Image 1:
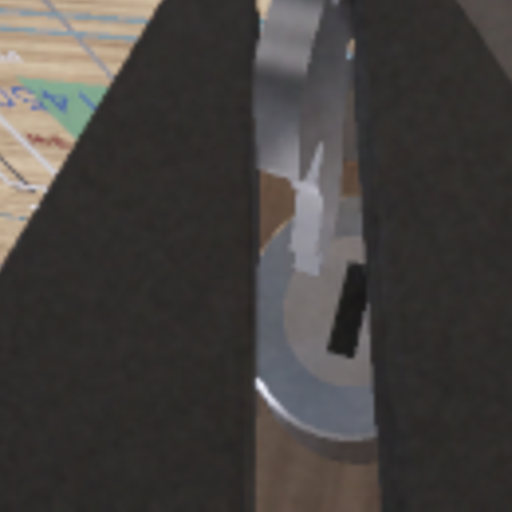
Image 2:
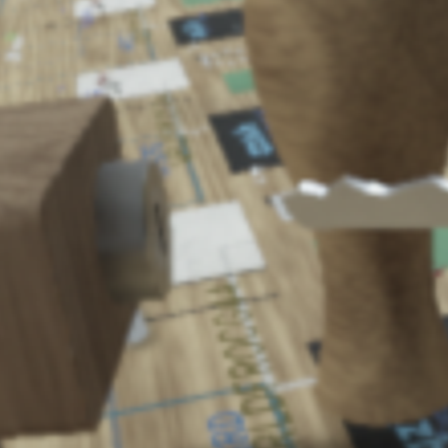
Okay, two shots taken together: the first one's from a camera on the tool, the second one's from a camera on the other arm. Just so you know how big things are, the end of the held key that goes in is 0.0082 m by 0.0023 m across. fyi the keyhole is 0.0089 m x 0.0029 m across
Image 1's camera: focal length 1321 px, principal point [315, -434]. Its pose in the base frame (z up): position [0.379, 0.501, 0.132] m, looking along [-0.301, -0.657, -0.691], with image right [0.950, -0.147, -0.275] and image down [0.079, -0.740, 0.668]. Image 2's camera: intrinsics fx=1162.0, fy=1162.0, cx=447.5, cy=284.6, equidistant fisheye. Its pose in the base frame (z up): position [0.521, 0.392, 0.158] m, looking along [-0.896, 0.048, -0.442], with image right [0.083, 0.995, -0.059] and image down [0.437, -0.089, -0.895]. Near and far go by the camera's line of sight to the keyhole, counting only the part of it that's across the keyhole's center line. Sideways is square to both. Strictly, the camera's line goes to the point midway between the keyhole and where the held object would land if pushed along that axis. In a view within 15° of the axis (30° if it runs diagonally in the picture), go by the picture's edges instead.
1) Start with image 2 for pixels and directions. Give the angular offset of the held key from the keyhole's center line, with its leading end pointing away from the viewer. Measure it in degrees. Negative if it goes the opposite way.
7.7
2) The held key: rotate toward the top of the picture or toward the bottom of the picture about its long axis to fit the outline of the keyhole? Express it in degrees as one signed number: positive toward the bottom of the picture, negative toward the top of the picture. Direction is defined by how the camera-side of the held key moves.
1.0
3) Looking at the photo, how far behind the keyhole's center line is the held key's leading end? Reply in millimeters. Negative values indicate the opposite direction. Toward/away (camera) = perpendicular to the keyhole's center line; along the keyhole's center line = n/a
-0.9
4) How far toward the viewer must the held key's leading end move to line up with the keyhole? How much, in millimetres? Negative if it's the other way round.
-0.9
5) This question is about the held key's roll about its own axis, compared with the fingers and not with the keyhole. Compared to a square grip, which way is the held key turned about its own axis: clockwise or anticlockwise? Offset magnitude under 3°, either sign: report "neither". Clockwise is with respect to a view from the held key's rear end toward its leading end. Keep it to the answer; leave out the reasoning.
Clockwise
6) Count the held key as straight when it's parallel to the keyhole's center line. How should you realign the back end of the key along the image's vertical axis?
Tilt it up
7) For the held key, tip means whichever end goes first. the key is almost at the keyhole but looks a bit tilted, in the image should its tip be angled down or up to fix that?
its tip should be angled down.
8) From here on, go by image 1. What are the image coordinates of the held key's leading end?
[315, 250]
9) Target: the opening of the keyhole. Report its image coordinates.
[351, 308]
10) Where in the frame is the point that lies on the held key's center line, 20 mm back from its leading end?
[316, 157]
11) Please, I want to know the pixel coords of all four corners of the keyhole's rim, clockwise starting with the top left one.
[349, 260], [375, 267], [354, 359], [326, 351]
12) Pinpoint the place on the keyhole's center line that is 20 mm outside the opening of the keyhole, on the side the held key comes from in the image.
[323, 228]
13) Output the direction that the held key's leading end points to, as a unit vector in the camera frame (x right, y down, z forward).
[0.00, 0.73, 0.68]
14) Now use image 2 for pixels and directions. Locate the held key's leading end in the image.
[285, 203]
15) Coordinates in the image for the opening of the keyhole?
[159, 229]
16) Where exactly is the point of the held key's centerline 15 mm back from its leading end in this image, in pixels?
[378, 201]
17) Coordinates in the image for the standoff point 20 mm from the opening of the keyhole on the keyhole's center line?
[281, 217]
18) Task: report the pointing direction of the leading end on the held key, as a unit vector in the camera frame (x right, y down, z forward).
[-1.00, 0.01, 0.08]
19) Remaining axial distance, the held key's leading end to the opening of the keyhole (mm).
21.0 mm
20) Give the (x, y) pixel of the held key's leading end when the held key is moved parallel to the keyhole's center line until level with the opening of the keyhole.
[157, 215]
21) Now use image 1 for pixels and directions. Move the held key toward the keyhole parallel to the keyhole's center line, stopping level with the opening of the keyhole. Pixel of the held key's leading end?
[346, 333]
